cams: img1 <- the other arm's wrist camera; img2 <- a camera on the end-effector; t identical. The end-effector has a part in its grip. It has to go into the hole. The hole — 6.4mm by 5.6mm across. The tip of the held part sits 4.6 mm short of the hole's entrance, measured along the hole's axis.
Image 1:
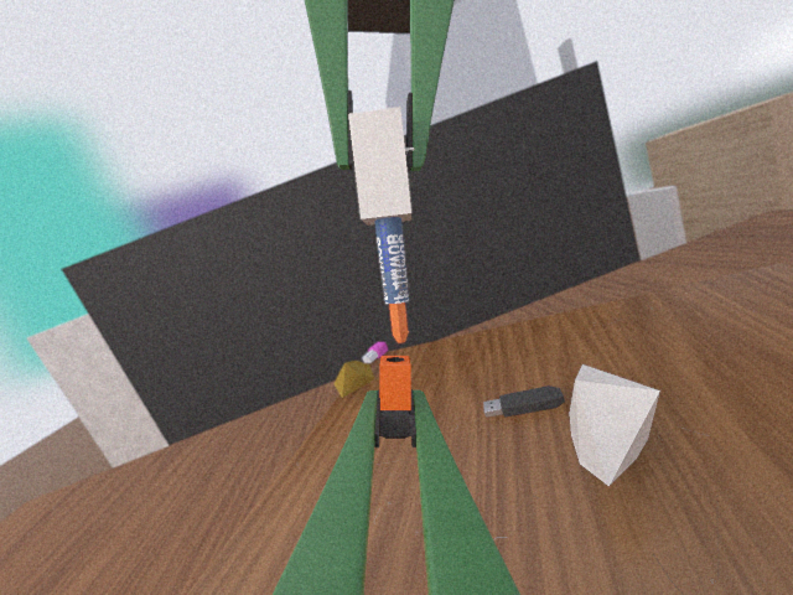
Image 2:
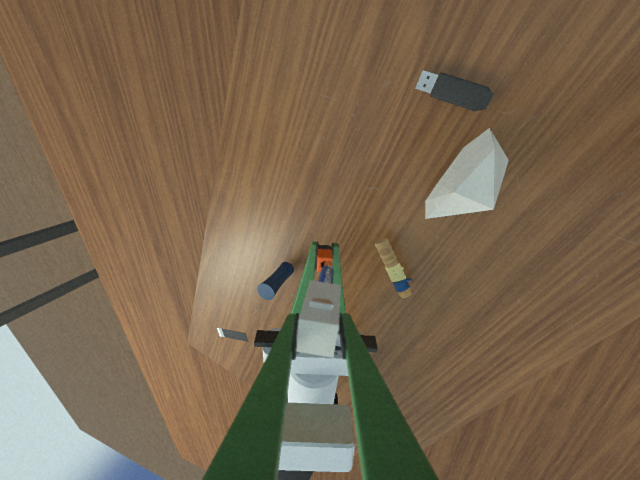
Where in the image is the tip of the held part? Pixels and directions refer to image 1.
(401, 341)
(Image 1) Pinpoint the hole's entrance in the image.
(395, 359)
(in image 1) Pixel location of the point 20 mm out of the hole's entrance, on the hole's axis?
(395, 295)
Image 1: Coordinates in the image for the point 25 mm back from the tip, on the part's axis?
(392, 264)
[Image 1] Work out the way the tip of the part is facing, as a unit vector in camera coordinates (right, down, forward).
[0.11, 0.99, 0.10]
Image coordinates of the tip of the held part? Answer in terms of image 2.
(328, 262)
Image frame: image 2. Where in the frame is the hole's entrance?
(324, 265)
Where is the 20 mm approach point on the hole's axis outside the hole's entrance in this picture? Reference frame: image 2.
(325, 280)
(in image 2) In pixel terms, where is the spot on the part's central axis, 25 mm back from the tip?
(325, 282)
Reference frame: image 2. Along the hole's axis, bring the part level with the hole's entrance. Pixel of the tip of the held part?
(328, 259)
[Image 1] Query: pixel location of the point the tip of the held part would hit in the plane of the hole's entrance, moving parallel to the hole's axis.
(401, 355)
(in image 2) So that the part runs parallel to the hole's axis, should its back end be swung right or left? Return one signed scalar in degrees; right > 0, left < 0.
6.0
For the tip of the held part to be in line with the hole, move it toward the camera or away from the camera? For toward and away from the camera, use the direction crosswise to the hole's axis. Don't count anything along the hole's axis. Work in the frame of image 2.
away
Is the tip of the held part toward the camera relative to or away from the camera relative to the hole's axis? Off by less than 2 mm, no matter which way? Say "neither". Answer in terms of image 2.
toward
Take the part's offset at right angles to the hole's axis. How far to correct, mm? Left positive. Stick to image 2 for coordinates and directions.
3 mm
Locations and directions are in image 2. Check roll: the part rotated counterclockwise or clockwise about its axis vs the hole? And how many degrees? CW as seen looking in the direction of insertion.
Unclear from this view: somewhere between 28.0 deg clockwise and 2.0 deg counterclockwise. I'd look again from closer, or from another side.
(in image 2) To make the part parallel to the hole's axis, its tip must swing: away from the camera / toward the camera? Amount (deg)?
0.8 deg toward
